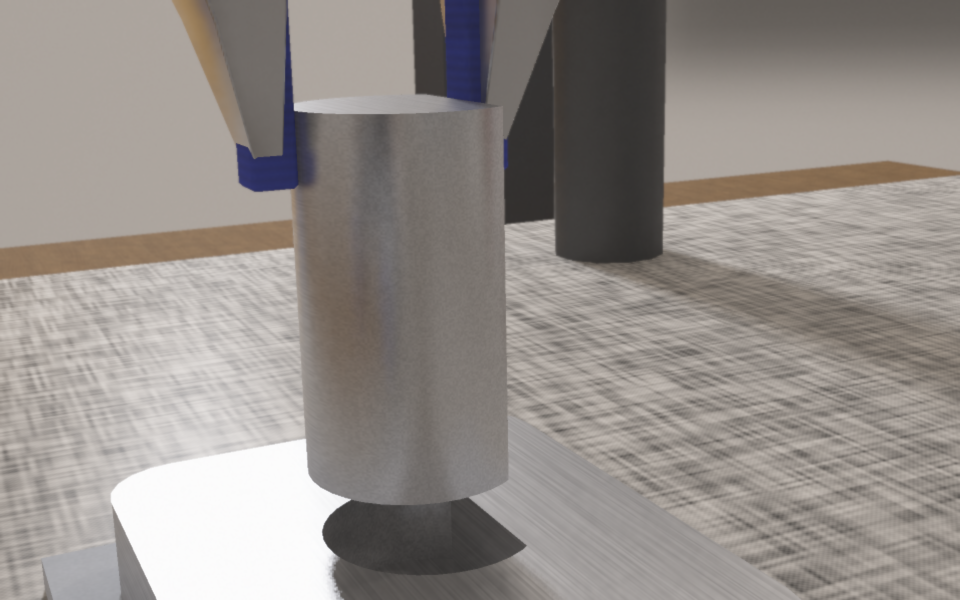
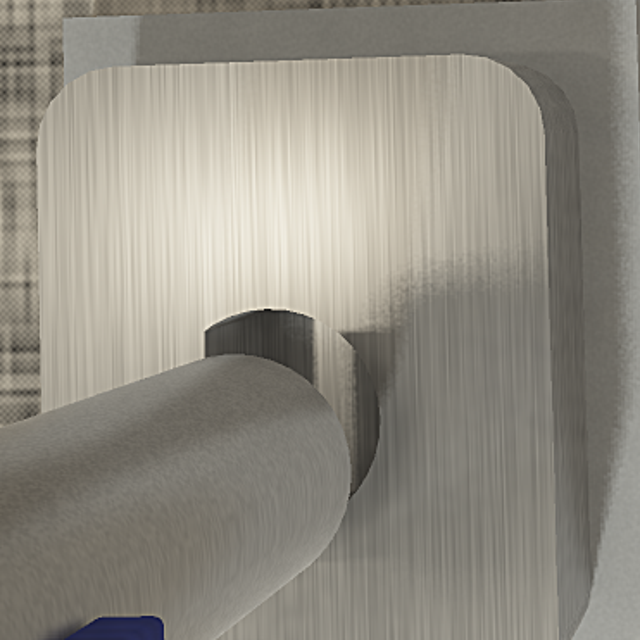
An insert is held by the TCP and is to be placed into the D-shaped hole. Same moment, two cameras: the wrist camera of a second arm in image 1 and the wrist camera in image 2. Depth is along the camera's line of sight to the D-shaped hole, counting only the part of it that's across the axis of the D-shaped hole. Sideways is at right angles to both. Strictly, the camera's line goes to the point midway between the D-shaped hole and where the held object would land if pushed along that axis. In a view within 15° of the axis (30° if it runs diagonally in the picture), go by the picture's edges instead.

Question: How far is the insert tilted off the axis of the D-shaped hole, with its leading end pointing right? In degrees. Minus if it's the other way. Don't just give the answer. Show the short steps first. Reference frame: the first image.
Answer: Leading end at [414, 461]
50 mm back along its center line: [402, 127]
If it were straight, that would be at [402, 127]
The difference has a component of 0.0 px left
At about 7.14 px/mm, that's 0.0 / 7.14 = 0.0 mm
Its rear end leans asin(0.0 / 50) = 0° that way
Answer: 0
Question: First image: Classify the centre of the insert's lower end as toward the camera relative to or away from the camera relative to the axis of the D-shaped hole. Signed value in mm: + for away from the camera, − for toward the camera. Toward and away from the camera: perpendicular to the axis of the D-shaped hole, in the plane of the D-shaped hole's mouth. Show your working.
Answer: The first image: leading end at [414, 461], D-shaped hole at [430, 524]
The second image: leading end at [233, 473], D-shaped hole at [269, 421]
Let g be the gap along the axis, d the offset away from the first image's camera, and s the offset to the right in the first image
s ≈ -2.1 mm
In the first image it looks 9.4 mm out along the axis: 0.91 g + 0.42 d = 9.4
In the second image it looks 4.2 mm across the axis (down is positive): 0.68 d - 0.73 s = 4.2
Solving: g = 8.5 mm, d = 3.9 mm
Answer: 3.9
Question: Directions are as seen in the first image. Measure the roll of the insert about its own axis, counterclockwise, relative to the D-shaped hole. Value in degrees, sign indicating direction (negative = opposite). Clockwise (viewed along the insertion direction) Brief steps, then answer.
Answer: Across its leading end, its midline runs from [335, 476] to [489, 446]
Matched to the D-shaped hole, that would run from [335, 476] to [489, 446]
So it's rolled about 0°
Answer: 0
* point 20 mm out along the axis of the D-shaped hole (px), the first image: [426, 397]
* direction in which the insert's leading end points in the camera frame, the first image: [0.02, 0.97, 0.24]
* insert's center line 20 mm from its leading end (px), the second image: [119, 536]
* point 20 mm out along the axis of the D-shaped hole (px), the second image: [169, 470]
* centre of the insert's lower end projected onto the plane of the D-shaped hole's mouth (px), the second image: [272, 452]
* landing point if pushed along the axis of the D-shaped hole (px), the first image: [416, 514]
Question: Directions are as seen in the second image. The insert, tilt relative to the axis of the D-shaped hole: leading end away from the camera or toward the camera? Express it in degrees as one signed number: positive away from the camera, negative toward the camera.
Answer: 0
